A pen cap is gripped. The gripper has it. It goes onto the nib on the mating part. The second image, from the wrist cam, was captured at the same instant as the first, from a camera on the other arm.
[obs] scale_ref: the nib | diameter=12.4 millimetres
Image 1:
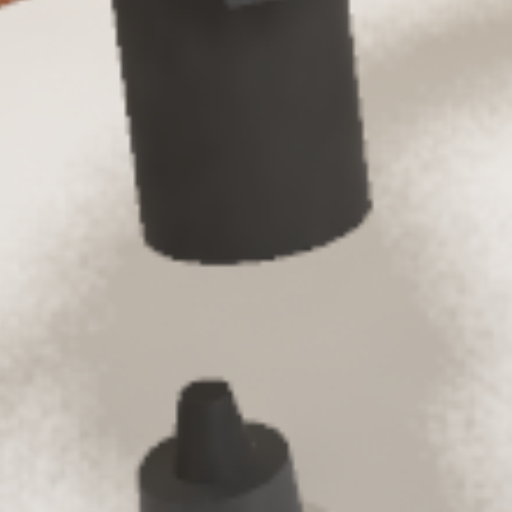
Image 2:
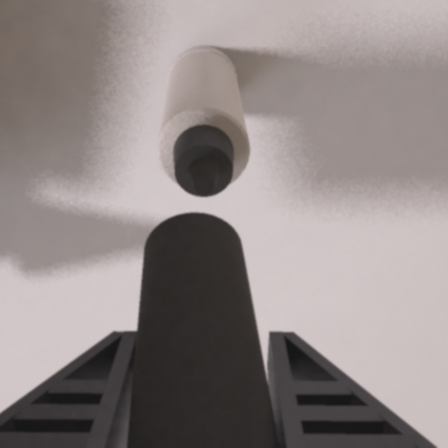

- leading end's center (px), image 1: [258, 221]
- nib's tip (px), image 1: [204, 391]
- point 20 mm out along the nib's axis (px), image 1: [167, 128]
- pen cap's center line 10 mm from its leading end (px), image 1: [241, 84]
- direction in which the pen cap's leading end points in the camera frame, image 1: [0.11, 0.99, 0.12]
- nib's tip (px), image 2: [204, 186]
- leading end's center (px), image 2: [193, 252]
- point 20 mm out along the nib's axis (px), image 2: [205, 253]
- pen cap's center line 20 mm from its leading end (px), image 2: [198, 345]
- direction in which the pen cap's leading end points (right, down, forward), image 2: [-0.07, -0.54, 0.84]
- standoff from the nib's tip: 12.7 mm
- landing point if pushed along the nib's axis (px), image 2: [194, 211]
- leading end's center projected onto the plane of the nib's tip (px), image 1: [279, 388]

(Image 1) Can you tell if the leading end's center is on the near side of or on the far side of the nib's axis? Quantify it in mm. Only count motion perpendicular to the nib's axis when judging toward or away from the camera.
near side, 1.6 mm

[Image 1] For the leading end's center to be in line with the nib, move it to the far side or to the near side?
far side

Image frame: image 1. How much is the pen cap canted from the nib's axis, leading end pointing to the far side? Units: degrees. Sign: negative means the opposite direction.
-2

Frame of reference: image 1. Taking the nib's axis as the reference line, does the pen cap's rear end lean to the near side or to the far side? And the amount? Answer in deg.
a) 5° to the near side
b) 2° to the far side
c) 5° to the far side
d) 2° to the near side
b

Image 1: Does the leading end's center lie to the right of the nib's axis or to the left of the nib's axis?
right

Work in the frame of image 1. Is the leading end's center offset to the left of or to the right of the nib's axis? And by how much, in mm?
right, 5.4 mm

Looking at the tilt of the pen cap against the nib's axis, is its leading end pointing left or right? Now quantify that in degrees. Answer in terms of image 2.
left, 2°

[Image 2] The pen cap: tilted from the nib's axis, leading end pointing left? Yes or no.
yes
